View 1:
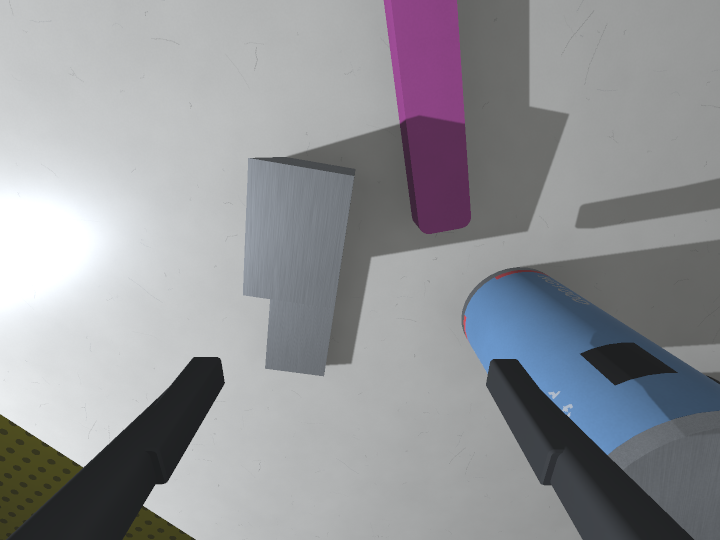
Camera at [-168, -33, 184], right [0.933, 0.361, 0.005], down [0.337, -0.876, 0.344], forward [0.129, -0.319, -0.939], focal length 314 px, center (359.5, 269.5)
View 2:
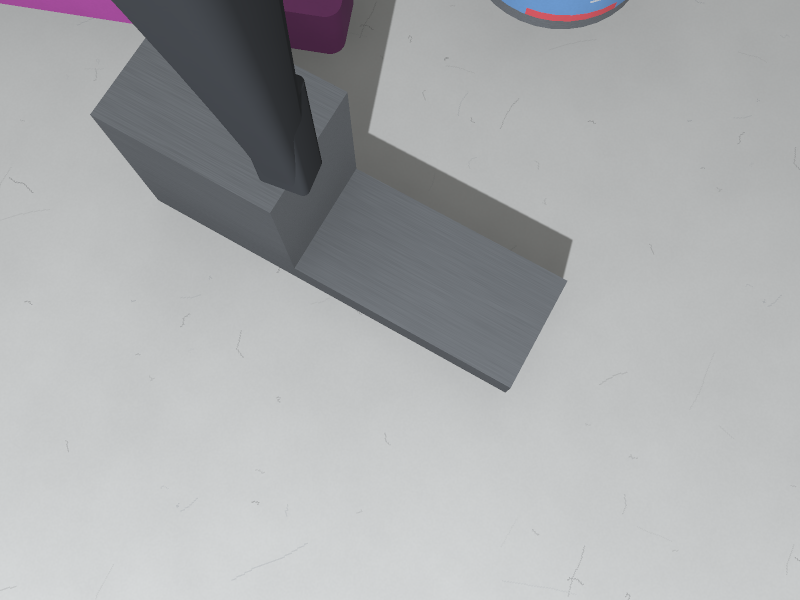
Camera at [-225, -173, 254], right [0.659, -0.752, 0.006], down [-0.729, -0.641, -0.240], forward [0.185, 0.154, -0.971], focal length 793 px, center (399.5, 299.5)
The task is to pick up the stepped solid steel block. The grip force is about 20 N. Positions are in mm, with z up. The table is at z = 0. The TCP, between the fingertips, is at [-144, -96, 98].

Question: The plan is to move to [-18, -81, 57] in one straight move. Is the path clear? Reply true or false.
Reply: false

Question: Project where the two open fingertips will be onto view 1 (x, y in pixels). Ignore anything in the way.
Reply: [520, 369] and [696, 370]

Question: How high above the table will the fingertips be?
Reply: 57 mm

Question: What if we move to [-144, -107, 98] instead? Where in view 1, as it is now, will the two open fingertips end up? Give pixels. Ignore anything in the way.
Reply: [216, 396] and [471, 397]

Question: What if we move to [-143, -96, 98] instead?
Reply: [228, 372] and [491, 374]

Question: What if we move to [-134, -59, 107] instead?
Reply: [279, 299] and [600, 302]

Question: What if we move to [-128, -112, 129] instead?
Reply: [225, 516] and [559, 517]
